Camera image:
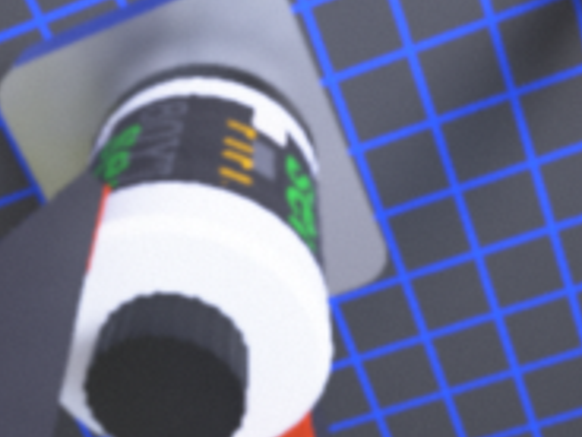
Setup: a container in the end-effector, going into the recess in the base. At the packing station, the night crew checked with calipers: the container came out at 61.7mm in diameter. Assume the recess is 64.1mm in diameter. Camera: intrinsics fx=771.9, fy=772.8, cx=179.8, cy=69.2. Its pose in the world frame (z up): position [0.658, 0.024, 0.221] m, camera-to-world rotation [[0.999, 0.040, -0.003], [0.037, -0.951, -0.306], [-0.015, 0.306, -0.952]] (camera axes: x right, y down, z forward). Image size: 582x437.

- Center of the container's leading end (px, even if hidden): (204, 178)
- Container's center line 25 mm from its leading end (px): (194, 231)
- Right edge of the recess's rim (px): (316, 168)
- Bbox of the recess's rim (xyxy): [89, 63, 316, 270]
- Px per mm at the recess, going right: 3.5
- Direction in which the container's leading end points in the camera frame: [0.12, -0.39, 0.91]
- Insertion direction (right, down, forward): [0.02, -0.31, 0.95]
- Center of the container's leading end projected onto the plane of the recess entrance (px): (203, 171)

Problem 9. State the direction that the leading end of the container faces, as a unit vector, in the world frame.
[0.10, 0.10, -0.99]

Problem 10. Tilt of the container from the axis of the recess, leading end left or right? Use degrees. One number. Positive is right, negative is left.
6

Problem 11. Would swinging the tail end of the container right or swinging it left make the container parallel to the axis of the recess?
Right

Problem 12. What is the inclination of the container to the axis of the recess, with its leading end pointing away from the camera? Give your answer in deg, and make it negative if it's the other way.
-5

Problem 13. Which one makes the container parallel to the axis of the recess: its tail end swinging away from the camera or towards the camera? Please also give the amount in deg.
5 deg towards

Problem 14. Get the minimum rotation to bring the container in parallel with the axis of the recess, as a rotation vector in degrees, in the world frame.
[-6, 6, 0]
